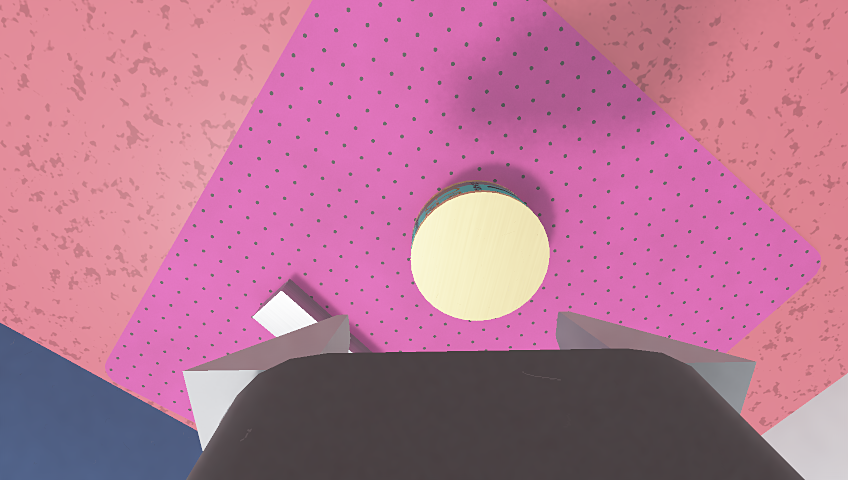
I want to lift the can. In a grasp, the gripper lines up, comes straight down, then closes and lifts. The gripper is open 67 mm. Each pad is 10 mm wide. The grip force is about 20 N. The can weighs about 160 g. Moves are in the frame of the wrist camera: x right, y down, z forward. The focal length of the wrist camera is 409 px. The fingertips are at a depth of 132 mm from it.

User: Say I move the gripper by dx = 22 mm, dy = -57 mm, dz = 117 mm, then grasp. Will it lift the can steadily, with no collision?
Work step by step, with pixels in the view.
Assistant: Open fingertips: (420, 192) and (530, 191)
Their height above the table: 22 mm
Way in: clear.
The fingers overlap it by 13 mm from their tips.
They meet a corner or a slope.
That's too steep for friction to hold.
Answer: No.
